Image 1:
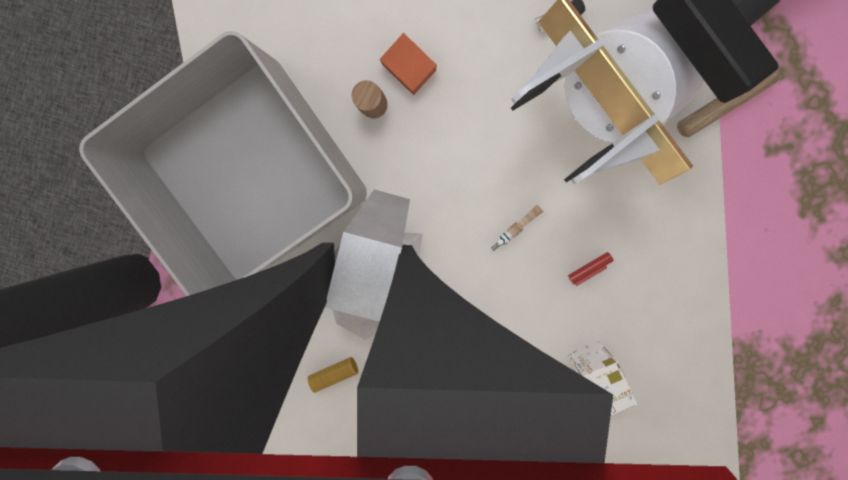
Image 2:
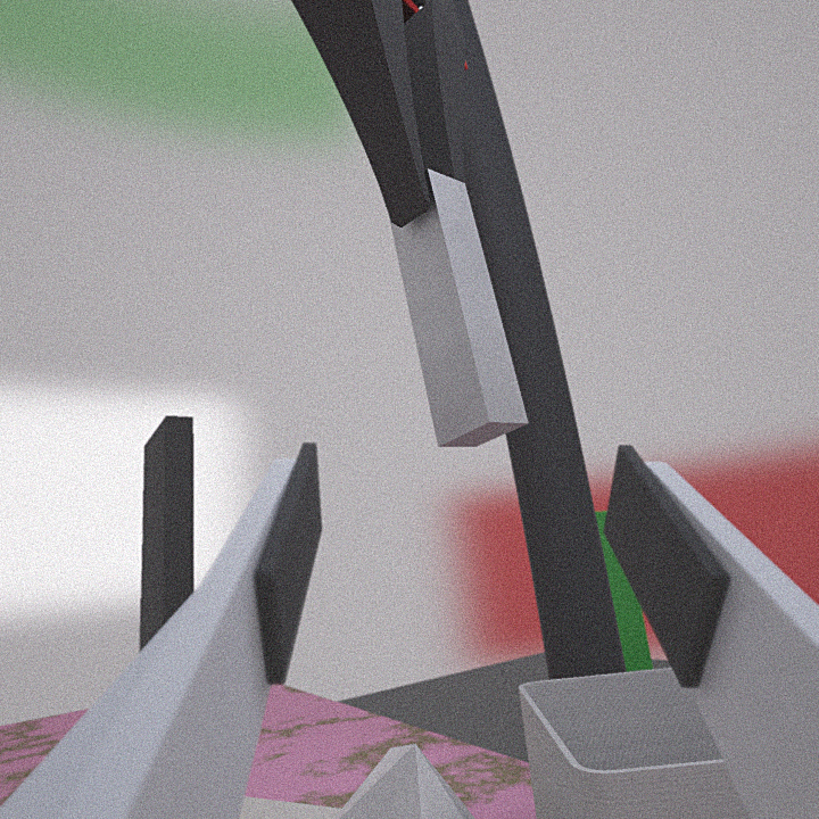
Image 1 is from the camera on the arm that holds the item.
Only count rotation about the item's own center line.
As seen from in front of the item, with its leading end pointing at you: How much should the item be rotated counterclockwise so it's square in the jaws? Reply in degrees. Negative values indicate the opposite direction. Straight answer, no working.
-14

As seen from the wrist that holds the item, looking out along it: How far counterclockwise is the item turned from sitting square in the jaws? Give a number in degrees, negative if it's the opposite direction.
-14
